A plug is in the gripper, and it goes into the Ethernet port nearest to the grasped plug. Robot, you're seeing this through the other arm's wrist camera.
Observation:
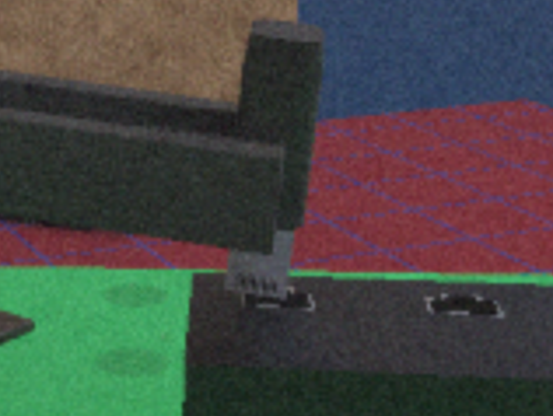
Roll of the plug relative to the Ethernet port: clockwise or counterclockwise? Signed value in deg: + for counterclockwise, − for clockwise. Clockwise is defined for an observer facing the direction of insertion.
-4
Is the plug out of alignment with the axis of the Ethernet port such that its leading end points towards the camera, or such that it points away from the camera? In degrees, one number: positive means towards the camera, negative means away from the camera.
-6
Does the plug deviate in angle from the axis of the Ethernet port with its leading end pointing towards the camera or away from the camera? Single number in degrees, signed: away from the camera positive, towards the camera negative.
6
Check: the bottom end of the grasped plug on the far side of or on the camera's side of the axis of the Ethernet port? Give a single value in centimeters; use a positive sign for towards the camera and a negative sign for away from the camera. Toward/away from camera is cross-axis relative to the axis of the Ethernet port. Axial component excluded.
-0.3
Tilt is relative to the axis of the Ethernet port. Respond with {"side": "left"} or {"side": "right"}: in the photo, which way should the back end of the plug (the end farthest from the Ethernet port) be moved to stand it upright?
{"side": "left"}
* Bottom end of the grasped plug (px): [256, 287]
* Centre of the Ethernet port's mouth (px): [277, 300]
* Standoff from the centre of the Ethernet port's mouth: 0.1 cm
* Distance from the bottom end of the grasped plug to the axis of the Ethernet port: 0.5 cm
